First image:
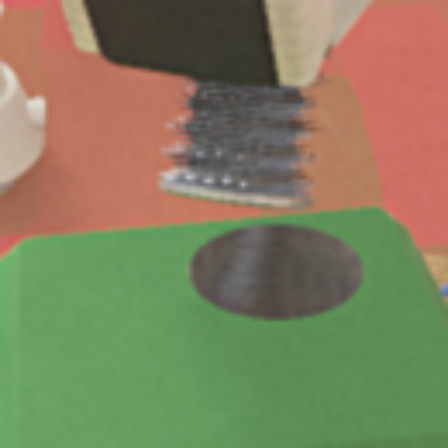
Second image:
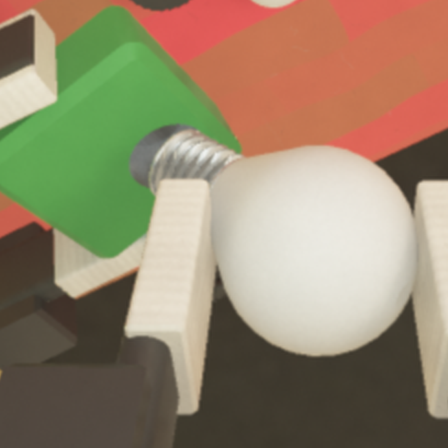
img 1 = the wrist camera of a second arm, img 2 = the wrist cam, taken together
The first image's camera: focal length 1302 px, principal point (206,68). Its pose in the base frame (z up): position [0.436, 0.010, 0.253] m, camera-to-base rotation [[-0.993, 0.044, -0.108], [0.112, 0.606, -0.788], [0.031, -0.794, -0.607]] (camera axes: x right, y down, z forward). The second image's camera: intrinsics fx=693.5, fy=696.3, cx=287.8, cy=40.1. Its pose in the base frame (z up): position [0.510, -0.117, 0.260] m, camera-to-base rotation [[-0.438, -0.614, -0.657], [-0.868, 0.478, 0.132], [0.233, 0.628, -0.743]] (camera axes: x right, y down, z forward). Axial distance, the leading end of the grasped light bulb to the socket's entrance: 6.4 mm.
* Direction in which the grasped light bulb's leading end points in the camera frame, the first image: [-0.12, 0.99, -0.02]
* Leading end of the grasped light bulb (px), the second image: (176,163)
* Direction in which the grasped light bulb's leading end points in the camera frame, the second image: [-0.78, -0.30, 0.55]
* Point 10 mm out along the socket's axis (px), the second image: (184,191)
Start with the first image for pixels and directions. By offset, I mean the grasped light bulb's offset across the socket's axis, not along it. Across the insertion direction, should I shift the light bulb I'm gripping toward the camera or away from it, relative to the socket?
I should shift it toward the camera.
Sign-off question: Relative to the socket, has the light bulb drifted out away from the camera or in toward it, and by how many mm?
Out away from the camera, 1.2 mm
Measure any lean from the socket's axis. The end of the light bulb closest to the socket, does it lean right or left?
It leans left.
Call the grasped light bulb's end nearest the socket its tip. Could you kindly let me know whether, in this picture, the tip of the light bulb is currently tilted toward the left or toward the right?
The tip is tilted toward the left.
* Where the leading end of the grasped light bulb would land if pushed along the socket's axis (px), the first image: (236,261)
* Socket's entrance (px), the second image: (168,157)
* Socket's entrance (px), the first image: (276,268)
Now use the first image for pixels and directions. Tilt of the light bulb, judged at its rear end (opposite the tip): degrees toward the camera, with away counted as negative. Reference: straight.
-25°
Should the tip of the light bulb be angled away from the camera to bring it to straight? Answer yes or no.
yes
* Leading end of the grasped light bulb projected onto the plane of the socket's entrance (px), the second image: (166,142)
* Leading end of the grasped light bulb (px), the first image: (235,198)
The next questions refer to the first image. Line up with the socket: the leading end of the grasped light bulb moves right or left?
Right
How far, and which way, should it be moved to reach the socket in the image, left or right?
3.4 mm right
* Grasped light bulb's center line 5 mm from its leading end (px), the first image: (242,140)
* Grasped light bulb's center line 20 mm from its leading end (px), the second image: (259,212)
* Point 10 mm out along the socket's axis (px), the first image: (275,167)
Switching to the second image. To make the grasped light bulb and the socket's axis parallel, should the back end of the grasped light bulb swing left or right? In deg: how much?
26 degrees left
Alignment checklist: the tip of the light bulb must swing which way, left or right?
right
